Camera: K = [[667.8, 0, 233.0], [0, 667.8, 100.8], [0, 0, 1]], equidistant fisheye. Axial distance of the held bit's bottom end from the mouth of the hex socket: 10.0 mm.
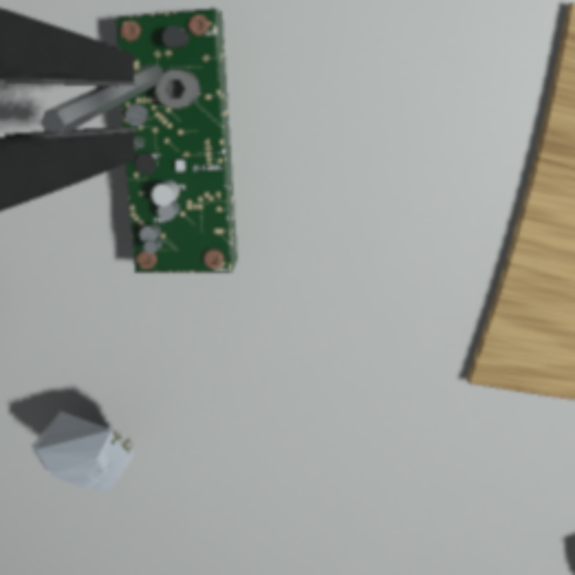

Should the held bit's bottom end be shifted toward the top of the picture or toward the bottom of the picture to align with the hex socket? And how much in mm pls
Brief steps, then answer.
Leading end at (154, 73), hex socket at (175, 89)
Gap along the axis ≈ 10.0 mm
Pushed straight in, it lands at (162, 73)
Its miss has a component of 15.8 px toward the top of the picture
Scale that way ≈ 3.17 px/mm
Offset = 15.8 / 3.17 = 5.0 mm
So: Down, 5.0 mm
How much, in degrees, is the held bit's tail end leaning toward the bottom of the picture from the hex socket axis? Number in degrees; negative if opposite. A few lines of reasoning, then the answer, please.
Leading end at (154, 73)
50 mm back along its center line: (89, 105)
If it were straight, that would be at (98, 74)
The difference has a component of 31.0 px toward the bottom of the picture
At about 4.34 px/mm, that's 31.0 / 4.34 = 7.1 mm
Its tail end leans asin(7.1 / 50) = 8° that way, so its leading end points toward the top of the picture
So: 8
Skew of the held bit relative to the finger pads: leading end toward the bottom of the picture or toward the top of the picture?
Up
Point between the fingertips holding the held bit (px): (118, 107)
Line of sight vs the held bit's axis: 20°
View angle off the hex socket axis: 13°
